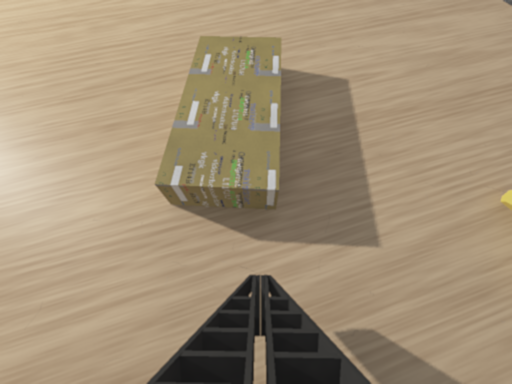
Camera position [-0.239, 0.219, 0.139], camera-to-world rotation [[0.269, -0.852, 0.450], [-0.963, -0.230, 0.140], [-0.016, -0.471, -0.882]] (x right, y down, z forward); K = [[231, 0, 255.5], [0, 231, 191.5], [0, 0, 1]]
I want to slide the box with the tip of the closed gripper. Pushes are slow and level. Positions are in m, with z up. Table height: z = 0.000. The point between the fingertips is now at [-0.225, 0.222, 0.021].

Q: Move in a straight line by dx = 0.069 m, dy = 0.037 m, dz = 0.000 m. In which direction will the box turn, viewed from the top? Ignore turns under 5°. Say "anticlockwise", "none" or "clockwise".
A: none

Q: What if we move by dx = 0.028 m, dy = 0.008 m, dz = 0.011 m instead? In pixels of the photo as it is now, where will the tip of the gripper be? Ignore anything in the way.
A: [259, 217]
